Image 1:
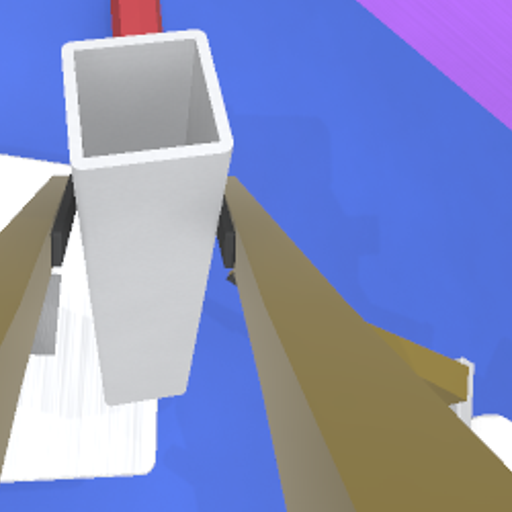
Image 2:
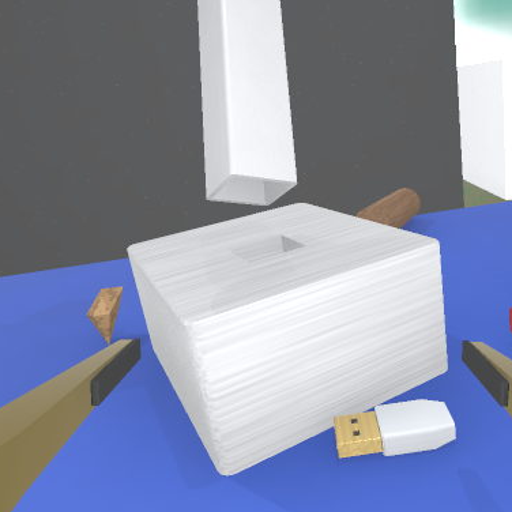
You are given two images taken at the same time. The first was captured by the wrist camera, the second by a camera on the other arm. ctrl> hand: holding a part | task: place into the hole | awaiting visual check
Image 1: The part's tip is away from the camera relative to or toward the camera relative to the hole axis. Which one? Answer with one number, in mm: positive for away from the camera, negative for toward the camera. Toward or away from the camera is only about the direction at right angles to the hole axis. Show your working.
Image 1: leading end at x=141, y=357, hole at x=21, y=311
Image 2: leading end at x=251, y=191, hole at x=266, y=247
Let g be the gap along the axis, d the offset away from image 1's camera, and s the offset downward in image 1
s ≈ 12.4 mm
In image 1 it looks 28.5 mm out along the axis: 0.32 g + 0.94 d - 0.09 s = 28.5
In image 2 it looks 16.3 mm out along the axis: 0.96 g - 0.26 d - 0.12 s = 16.3
Solving: g = 24.8 mm, d = 23.1 mm
Answer: 23.1
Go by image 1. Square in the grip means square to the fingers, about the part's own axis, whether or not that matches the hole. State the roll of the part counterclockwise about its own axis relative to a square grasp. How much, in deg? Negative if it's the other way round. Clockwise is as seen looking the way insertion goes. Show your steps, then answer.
Across its leading end, its midline runs from x=101, y=363 to x=180, y=351
Square in the fingers, that would run from x=101, y=357 to x=181, y=357
So it's rolled about 8° counterclockwise
Answer: 8
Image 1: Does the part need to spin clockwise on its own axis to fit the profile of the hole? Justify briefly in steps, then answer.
Across its leading end, its midline runs from x=101, y=363 to x=180, y=351
Matched to the hole, that would run from x=101, y=358 to x=180, y=355
So it's rolled about 6° counterclockwise
Answer: yes
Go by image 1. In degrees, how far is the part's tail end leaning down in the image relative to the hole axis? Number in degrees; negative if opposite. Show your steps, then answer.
Leading end at x=141, y=357
50 mm back along its center line: x=141, y=280
If it were straight, that would be at x=259, y=358
The difference has a component of 84.1 px up in the image
At about 5.51 px/mm, that's 84.1 / 5.51 = 15.3 mm
Its tail end leans asin(15.3 / 50) = 18° that way, so its leading end points down in the image
Answer: -18
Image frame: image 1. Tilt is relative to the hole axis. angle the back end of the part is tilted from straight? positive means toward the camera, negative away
+27°
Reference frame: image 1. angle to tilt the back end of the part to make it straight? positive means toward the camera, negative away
-27°
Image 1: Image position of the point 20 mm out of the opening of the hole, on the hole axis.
x=48, y=308
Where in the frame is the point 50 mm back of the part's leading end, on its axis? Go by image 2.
x=240, y=38
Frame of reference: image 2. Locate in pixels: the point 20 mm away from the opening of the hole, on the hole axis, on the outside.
x=256, y=191
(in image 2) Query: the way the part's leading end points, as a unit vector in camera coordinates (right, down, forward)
[0.10, 0.96, -0.25]
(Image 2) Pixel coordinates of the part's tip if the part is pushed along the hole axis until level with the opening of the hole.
x=265, y=273
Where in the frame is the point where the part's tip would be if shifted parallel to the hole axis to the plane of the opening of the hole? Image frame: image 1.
x=100, y=356
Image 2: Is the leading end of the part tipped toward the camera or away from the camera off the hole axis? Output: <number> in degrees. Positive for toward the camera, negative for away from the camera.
31
